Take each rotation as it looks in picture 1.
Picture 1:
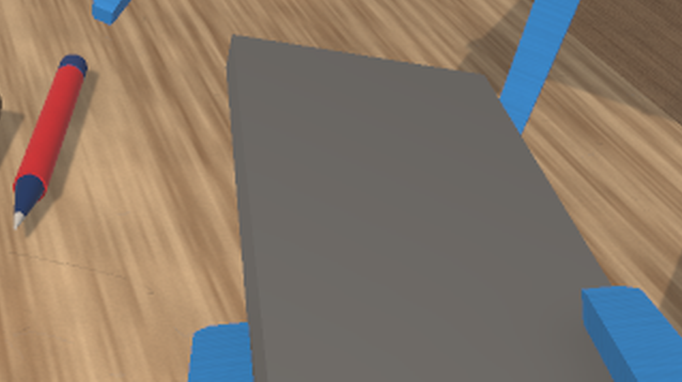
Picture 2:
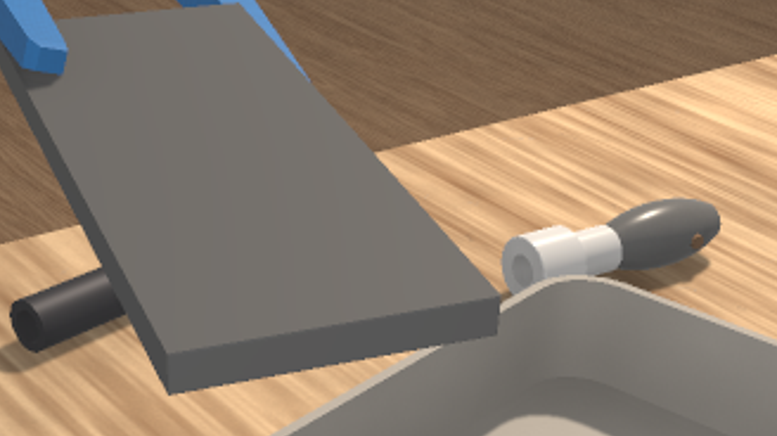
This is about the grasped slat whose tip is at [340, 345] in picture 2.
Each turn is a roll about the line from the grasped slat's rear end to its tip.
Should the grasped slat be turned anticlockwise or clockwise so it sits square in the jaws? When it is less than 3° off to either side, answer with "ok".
anticlockwise
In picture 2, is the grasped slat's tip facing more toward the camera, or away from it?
toward
